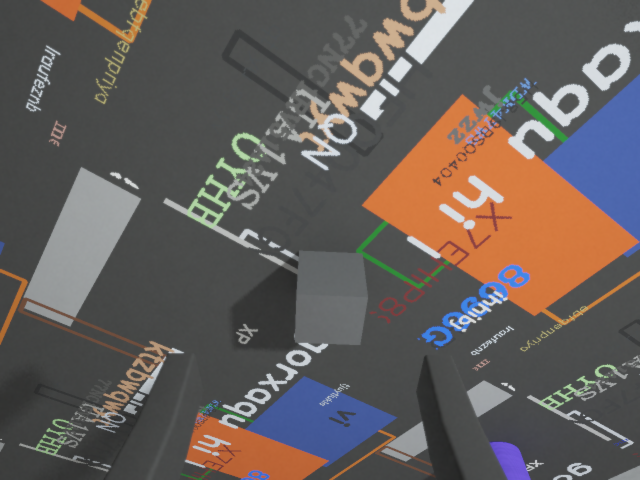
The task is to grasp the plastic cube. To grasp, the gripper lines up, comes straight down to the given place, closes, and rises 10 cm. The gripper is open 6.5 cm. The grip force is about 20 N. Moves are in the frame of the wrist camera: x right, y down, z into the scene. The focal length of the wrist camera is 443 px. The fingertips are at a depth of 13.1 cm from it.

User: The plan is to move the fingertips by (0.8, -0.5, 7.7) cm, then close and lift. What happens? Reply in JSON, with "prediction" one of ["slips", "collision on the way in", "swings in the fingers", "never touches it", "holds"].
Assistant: {"prediction": "holds"}

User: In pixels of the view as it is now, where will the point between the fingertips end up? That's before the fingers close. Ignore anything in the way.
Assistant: (329, 313)

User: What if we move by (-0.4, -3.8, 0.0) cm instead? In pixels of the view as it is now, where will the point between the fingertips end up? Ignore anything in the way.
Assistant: (297, 246)

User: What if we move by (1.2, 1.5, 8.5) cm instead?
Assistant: (338, 353)
